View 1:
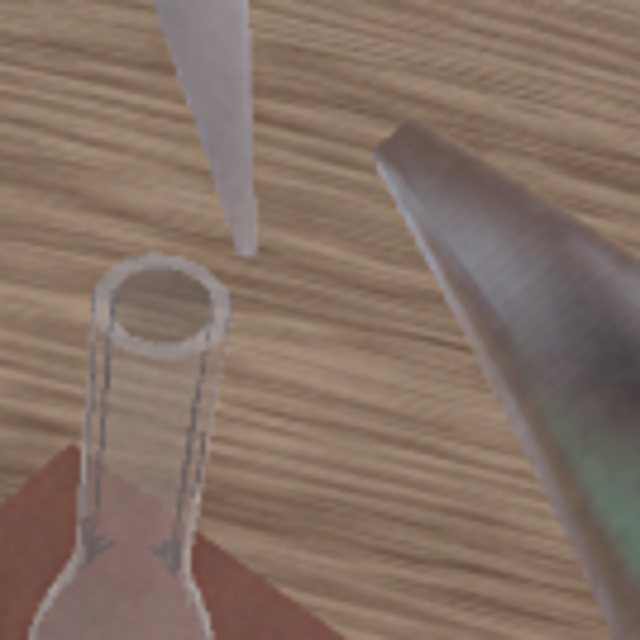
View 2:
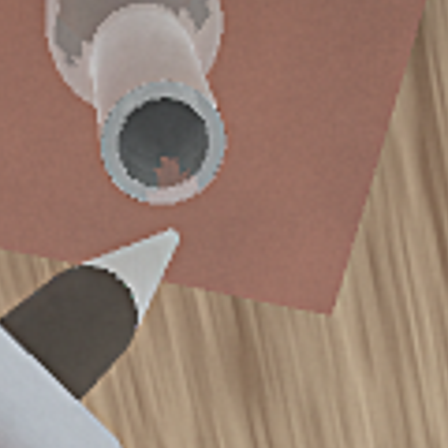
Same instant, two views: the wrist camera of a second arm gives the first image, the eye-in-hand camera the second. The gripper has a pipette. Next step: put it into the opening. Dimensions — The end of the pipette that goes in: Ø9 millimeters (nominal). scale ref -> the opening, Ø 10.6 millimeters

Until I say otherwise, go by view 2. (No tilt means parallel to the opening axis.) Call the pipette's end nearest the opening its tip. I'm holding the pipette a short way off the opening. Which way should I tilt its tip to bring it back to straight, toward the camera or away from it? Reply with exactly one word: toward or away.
toward
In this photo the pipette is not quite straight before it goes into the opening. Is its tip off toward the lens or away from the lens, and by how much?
Away from the lens, 11°
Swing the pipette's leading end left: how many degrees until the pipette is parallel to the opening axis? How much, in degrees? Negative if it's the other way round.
11
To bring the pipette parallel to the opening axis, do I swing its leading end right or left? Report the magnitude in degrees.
11° left
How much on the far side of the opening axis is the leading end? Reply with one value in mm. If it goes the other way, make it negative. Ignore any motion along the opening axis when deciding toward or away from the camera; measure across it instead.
7.6
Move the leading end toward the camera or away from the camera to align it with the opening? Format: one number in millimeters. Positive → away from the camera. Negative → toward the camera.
-7.6
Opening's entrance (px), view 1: (162, 305)
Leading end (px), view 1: (246, 249)
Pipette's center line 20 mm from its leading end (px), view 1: (222, 117)
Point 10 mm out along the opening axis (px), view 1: (170, 238)
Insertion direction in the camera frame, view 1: [-0.06, 0.52, 0.85]
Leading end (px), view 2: (171, 238)
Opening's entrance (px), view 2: (163, 143)
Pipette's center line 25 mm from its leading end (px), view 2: (129, 276)
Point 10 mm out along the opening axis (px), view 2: (168, 164)
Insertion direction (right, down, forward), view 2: [0.04, -0.43, 0.90]
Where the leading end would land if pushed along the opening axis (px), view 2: (164, 208)
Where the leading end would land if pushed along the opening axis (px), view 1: (231, 331)
